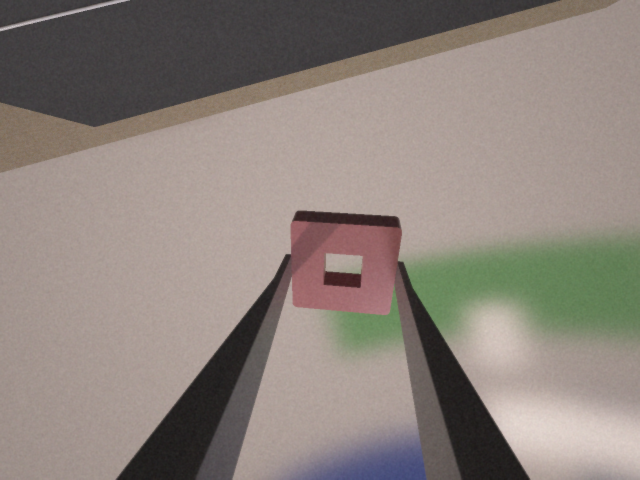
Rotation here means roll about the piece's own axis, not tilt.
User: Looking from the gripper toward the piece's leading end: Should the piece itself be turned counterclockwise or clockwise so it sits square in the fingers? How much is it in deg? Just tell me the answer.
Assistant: 0°
